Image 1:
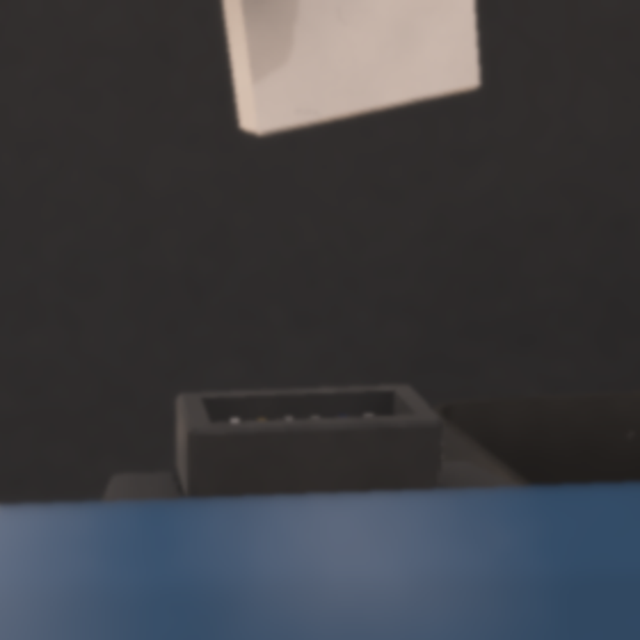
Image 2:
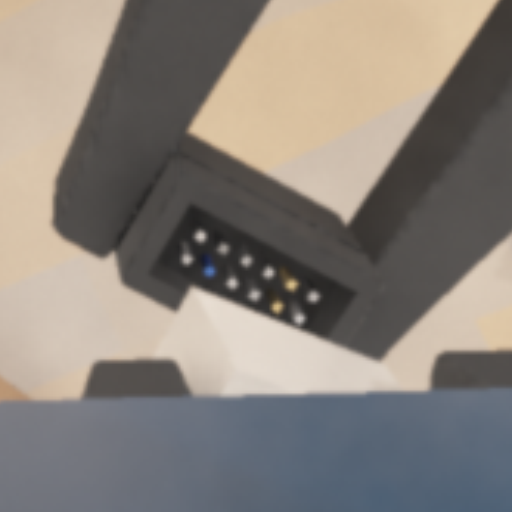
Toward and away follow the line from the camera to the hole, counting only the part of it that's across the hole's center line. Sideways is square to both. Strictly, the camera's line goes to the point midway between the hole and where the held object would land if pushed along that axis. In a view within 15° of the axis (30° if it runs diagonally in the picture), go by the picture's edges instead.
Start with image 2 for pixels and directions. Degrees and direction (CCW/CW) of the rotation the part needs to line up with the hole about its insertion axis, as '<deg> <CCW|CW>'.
3 CW
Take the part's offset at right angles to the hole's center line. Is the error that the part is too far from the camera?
No
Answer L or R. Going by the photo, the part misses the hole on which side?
L
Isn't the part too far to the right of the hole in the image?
No
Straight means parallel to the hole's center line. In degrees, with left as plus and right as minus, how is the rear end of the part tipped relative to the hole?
-5°
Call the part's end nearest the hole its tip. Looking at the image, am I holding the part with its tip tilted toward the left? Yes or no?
Yes
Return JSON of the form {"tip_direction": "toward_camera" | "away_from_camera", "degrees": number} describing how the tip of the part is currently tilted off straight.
{"tip_direction": "toward_camera", "degrees": 8}
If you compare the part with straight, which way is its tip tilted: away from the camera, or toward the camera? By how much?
Toward the camera, 8 degrees
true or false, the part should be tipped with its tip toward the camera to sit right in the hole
false
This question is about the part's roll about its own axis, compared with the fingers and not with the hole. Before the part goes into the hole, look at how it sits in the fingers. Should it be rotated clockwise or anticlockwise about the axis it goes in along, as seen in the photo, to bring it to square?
It should be rotated anticlockwise.
